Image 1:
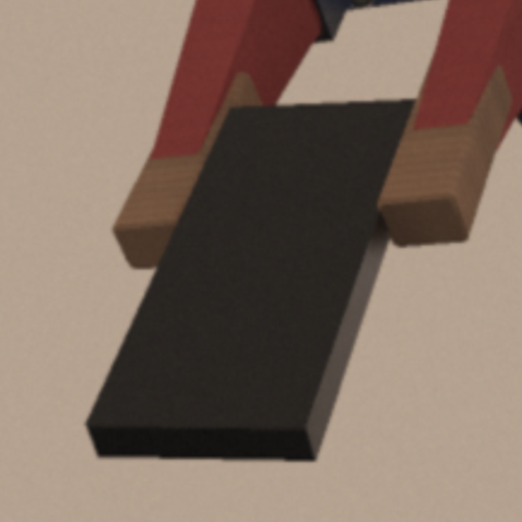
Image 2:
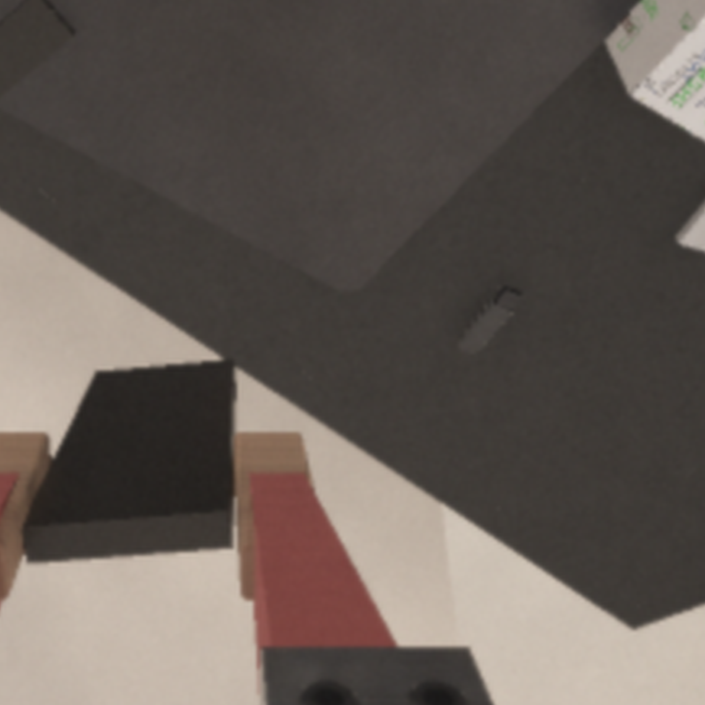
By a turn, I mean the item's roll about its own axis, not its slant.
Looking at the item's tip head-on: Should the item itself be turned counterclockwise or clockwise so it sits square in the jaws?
counterclockwise
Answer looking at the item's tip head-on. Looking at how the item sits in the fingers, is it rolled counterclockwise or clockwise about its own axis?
clockwise
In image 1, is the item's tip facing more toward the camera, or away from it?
toward
